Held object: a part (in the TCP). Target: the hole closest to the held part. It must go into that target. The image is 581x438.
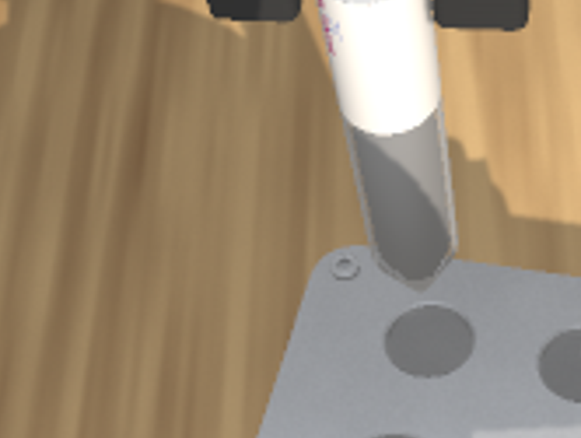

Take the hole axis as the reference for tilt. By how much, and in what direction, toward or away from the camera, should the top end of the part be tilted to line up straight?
6° away from the camera

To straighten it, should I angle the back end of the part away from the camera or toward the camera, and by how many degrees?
Away from the camera, 6 degrees

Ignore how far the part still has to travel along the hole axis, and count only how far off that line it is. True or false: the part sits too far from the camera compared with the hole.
True

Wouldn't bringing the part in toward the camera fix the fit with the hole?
Yes

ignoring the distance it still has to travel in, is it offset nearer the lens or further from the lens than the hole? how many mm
further from the lens, 2 mm

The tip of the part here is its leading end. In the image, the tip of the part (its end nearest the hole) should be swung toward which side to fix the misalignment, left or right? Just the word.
left

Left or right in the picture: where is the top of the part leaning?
Left

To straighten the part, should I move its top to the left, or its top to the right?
Top to the right
